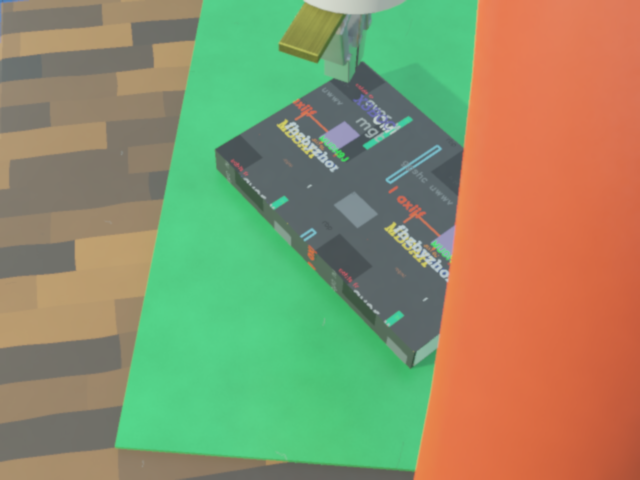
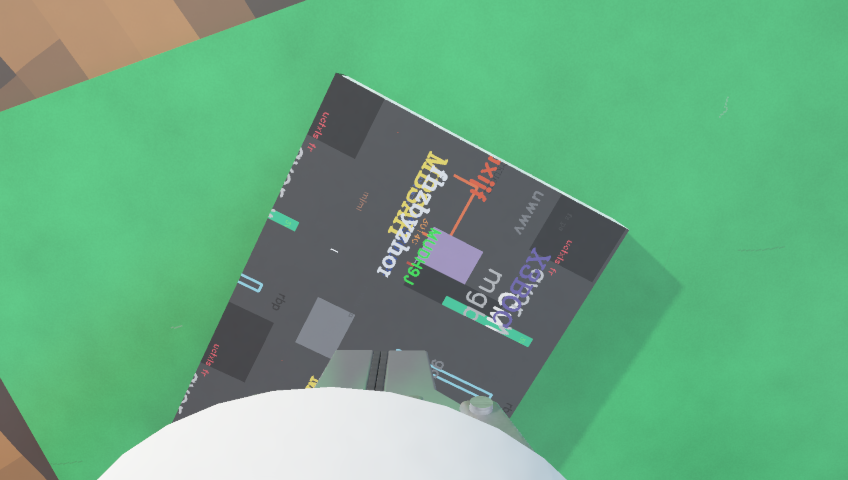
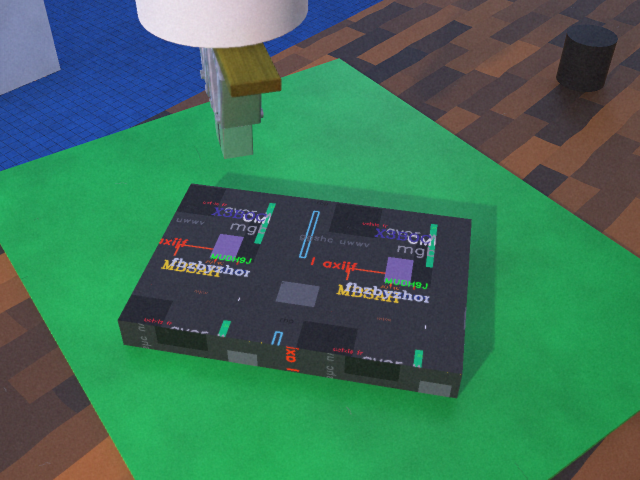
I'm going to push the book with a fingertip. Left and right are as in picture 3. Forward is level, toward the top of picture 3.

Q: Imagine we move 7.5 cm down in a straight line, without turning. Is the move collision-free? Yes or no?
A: Yes
